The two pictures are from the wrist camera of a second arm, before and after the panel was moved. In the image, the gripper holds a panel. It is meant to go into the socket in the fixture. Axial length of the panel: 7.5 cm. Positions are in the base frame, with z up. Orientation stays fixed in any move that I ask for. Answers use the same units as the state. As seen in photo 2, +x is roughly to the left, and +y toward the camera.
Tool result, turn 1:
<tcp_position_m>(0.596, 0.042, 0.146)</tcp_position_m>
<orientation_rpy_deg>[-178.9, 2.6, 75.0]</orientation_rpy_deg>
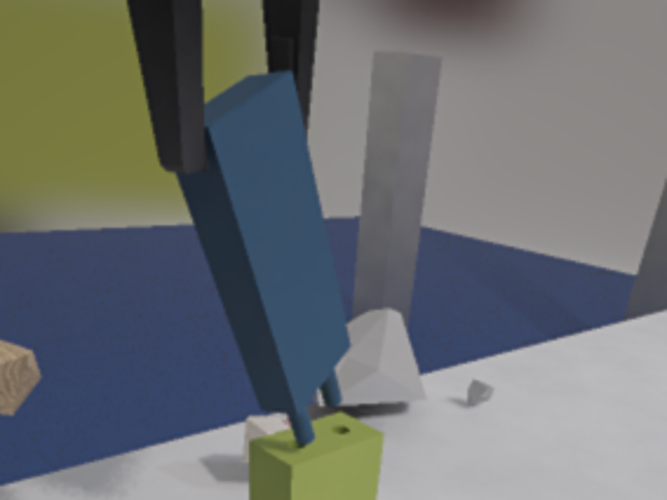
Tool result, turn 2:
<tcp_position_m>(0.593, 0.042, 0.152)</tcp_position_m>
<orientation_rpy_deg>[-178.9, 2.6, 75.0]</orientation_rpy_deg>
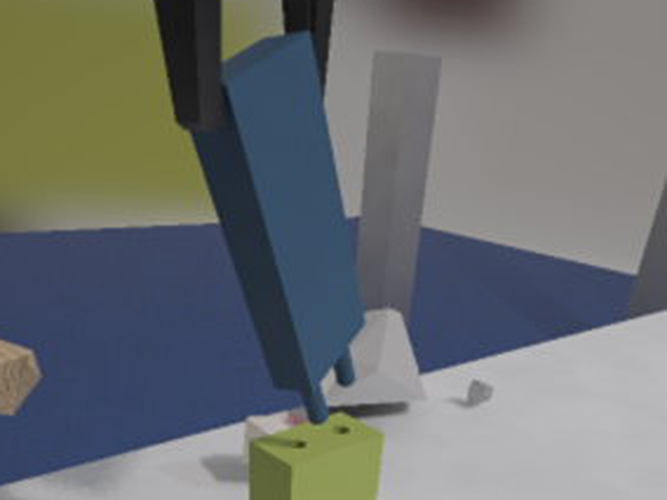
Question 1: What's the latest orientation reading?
[-178.9, 2.6, 75.0]
